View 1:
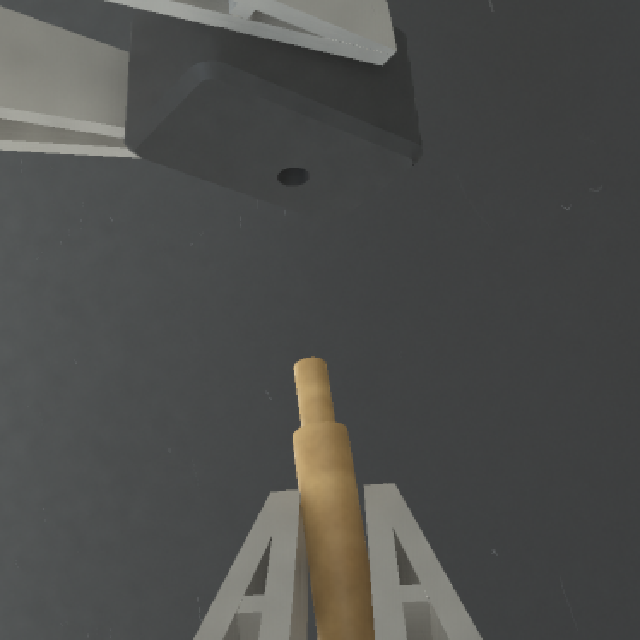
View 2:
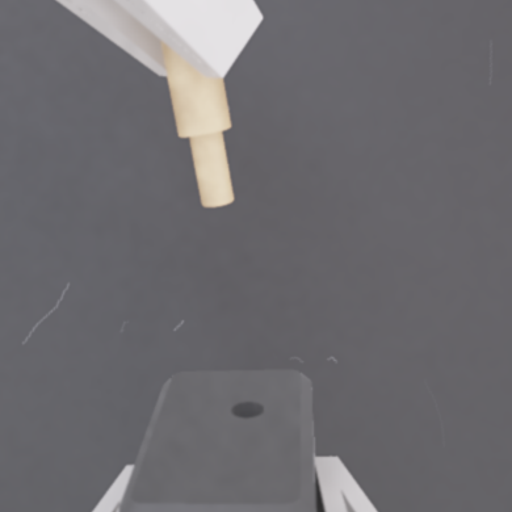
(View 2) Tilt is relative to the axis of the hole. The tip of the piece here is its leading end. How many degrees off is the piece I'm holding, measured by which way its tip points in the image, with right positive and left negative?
6.2°
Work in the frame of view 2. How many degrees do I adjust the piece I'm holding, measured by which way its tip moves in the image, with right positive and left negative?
-6.2°
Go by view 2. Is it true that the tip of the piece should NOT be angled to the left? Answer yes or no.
no
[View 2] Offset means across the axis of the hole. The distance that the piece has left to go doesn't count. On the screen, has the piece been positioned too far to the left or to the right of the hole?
It has been positioned too far to the left.
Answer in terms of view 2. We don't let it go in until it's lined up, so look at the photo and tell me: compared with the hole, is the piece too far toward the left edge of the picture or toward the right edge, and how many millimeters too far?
Toward the left edge, 2 mm
